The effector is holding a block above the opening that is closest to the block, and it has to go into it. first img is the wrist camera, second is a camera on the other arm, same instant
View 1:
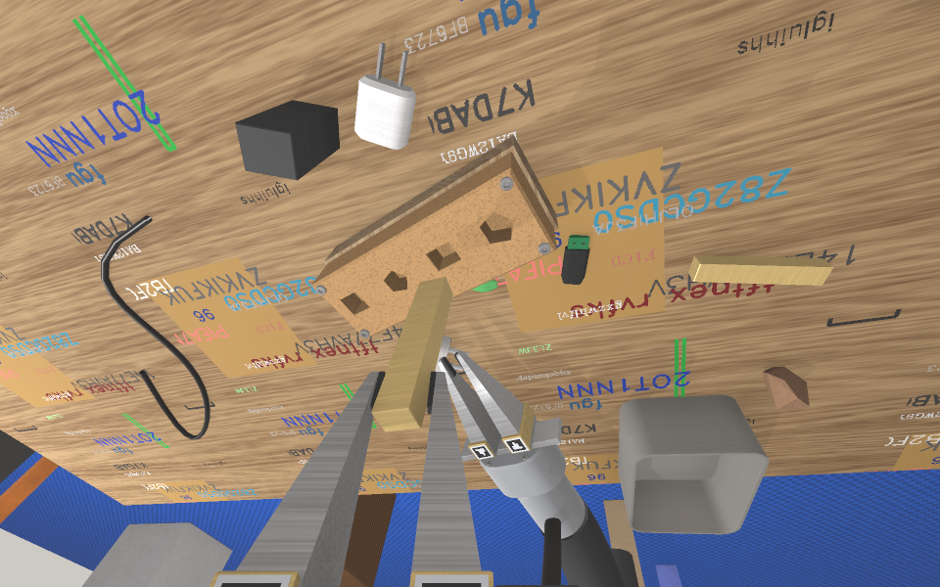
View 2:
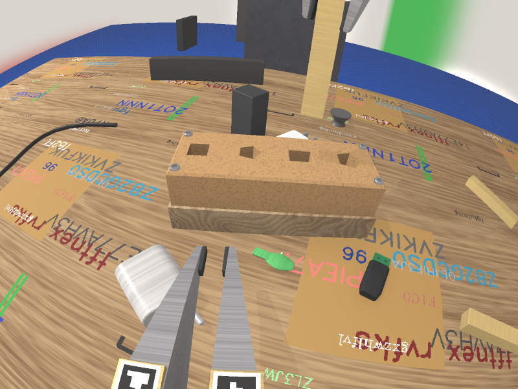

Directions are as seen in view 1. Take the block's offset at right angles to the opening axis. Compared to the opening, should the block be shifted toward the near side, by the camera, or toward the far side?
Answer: Toward the far side, 2.3 mm.
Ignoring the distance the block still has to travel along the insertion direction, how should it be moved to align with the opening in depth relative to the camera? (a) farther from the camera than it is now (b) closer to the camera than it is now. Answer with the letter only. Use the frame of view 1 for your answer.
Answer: a
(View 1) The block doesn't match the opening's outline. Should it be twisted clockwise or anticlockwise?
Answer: anticlockwise
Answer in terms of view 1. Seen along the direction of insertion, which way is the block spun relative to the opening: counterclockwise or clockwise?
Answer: It's spun clockwise.
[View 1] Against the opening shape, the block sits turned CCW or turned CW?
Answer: CW
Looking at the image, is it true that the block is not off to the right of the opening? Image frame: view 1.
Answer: No
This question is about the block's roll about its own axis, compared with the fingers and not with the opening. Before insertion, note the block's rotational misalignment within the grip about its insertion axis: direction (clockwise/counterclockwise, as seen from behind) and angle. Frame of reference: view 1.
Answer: Counterclockwise, 18°
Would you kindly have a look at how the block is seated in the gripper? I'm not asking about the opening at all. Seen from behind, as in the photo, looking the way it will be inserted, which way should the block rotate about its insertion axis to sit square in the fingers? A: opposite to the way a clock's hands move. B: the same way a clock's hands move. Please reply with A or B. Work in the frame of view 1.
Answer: B
